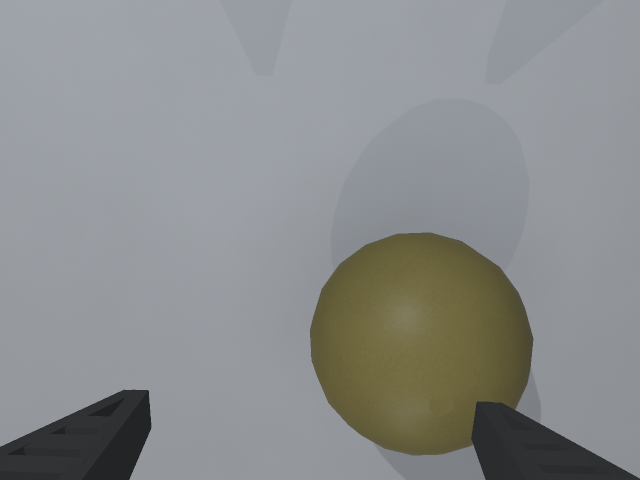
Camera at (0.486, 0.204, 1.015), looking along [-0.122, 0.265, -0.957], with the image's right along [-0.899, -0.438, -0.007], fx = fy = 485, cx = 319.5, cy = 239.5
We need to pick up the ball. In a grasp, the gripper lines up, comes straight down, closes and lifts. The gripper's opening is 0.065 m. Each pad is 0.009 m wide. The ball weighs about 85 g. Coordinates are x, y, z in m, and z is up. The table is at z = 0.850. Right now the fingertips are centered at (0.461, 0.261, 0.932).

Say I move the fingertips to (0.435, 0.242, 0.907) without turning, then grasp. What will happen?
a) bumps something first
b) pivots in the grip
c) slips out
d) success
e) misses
c

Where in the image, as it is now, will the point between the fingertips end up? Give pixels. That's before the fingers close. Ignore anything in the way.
(442, 331)

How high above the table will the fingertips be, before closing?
0.057 m

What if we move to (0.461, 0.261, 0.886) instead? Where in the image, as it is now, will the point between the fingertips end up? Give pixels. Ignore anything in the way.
(315, 315)

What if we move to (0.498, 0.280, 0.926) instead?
(118, 400)
